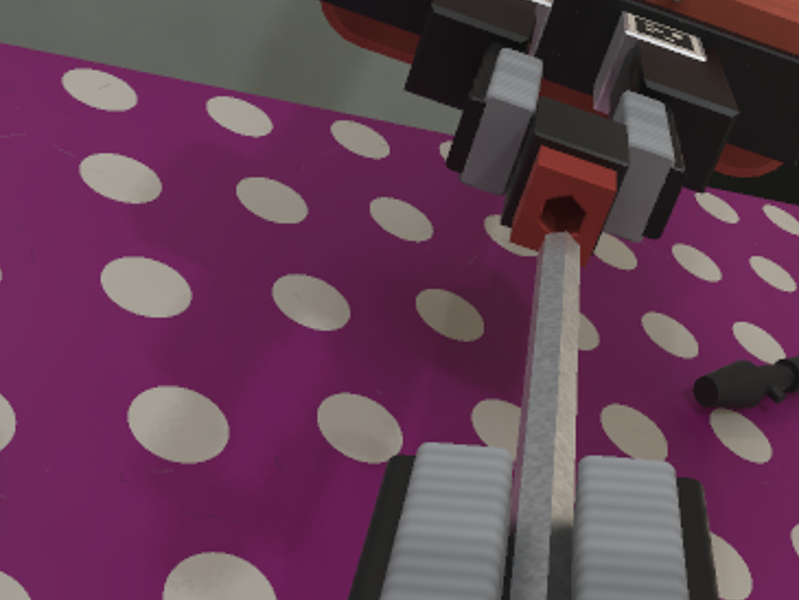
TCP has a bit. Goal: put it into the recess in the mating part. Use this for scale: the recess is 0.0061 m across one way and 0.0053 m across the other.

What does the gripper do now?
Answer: It's lined up and straight, so slide it straight in.
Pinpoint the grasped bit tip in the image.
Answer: (559, 248)
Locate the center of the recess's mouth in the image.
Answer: (562, 217)
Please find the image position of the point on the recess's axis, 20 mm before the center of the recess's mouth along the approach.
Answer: (557, 288)
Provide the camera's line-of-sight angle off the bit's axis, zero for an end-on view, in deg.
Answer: 25°
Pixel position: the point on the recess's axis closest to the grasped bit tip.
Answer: (560, 246)
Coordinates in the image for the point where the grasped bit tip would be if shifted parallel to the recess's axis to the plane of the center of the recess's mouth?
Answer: (561, 219)
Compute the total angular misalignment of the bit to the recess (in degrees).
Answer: 0°
